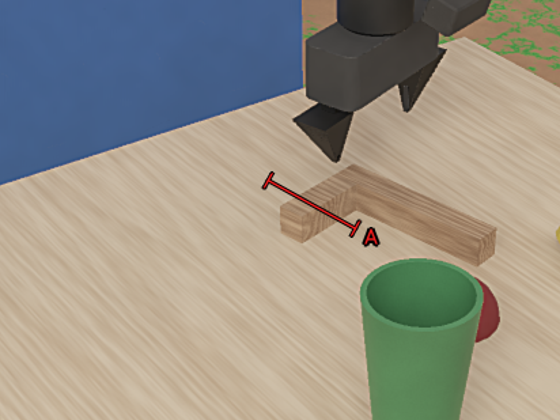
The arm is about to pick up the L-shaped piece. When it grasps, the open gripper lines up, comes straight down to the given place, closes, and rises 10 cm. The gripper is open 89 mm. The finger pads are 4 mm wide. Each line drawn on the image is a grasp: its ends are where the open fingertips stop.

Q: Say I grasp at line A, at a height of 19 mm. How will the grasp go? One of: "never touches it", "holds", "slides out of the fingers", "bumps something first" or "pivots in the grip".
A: holds
